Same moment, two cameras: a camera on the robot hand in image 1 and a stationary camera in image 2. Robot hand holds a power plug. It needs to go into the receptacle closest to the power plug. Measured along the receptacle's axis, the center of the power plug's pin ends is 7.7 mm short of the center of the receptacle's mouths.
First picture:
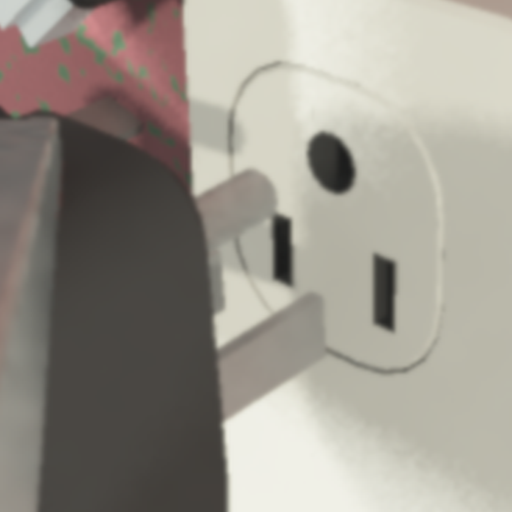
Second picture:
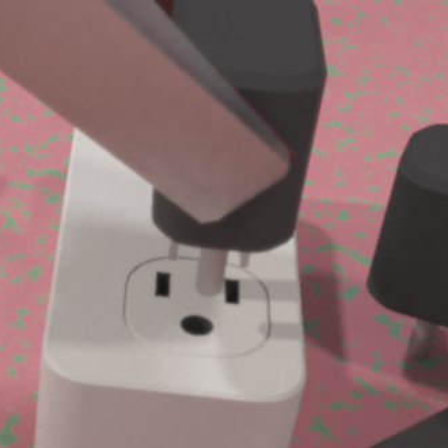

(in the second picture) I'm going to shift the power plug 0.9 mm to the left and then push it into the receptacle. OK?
Not yet. Swing the power plug's rear end 3° nearer to the camera, pivoting on its leading end. Then make that move, and guide it straight in.
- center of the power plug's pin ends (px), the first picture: (266, 249)
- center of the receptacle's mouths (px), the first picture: (331, 221)
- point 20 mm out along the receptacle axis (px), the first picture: (173, 305)
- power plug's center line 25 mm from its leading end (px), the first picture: (54, 373)
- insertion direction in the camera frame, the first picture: [0.70, -0.41, 0.58]
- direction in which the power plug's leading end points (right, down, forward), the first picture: [0.70, -0.45, 0.56]
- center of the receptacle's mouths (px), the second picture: (197, 305)
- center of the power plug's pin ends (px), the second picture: (207, 271)
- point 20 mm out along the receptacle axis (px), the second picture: (212, 213)
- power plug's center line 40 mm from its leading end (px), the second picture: (242, 62)
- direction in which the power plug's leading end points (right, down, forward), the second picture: [-0.05, 0.77, 0.63]
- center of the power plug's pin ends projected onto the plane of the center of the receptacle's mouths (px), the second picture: (201, 305)
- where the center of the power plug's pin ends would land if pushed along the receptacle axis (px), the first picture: (324, 219)
